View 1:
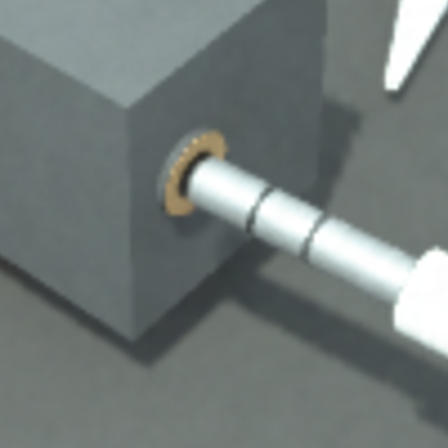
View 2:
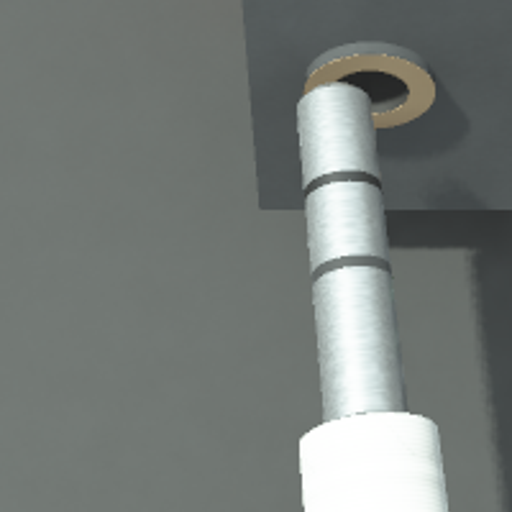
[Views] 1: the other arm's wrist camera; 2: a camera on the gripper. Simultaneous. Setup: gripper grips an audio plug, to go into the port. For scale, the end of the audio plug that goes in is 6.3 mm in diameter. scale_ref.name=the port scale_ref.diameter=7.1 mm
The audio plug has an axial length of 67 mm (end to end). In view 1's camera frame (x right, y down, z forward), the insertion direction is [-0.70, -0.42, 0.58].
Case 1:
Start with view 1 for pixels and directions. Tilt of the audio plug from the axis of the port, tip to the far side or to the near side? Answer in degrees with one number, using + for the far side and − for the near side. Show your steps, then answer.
Tip at [197, 177]
30 mm back along its center line: [416, 290]
If it were straight, that would be at [403, 297]
The difference has a component of 9.1 px to the far side
At about 3.13 px/mm, that's 9.1 / 3.13 = 2.9 mm
Its tail end leans asin(2.9 / 30) = 6° that way, so its tip points to the near side
=> -6
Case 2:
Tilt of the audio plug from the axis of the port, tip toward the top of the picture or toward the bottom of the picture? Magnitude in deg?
Down, 3 degrees
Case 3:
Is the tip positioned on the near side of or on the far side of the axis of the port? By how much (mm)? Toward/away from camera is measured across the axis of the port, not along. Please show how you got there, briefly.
View 1: tip at [197, 177], port at [195, 174]
View 2: tip at [332, 96], port at [369, 92]
Let g be the gap along the axis, d the offset away from view 1's camera, and s the offset downward in view 1
s ≈ 0.2 mm
In view 1 it looks 0.4 mm out along the axis: 0.89 g + 0.45 d = 0.4
In view 2 it looks -3.2 mm across the axis (right is positive): 0.6 d - 0.8 s = -3.2
Solving: g = 3.0 mm, d = -5.1 mm
=> Near side, 5.1 mm
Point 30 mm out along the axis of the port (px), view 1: [396, 291]
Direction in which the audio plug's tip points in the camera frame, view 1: [-0.77, -0.40, 0.50]
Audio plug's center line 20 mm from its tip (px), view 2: [355, 313]
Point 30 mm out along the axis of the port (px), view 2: [371, 415]
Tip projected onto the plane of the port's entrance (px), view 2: [333, 67]
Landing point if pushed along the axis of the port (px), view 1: [178, 166]
